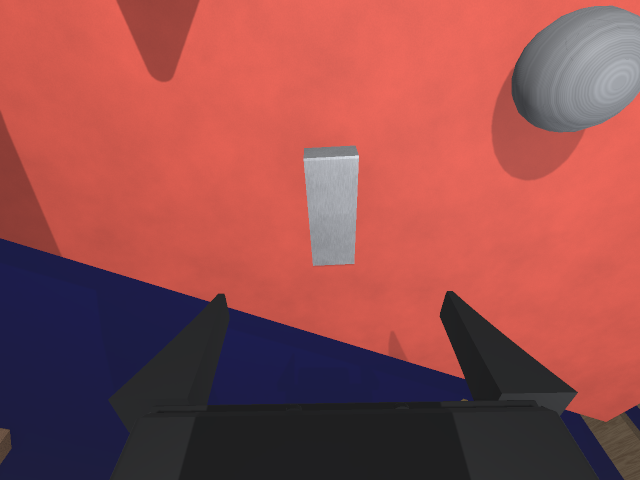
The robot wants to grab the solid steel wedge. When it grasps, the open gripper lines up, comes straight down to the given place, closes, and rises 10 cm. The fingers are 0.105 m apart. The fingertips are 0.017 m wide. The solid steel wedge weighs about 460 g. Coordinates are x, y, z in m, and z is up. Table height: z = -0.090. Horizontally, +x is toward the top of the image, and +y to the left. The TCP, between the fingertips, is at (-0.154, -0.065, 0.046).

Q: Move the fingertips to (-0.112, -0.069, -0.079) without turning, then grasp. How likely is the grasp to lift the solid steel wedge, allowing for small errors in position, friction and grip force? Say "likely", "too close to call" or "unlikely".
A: unlikely

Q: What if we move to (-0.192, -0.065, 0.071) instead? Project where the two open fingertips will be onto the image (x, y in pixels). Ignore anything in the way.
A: (228, 398) and (443, 395)

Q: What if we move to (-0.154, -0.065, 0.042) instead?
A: (229, 298) and (439, 296)
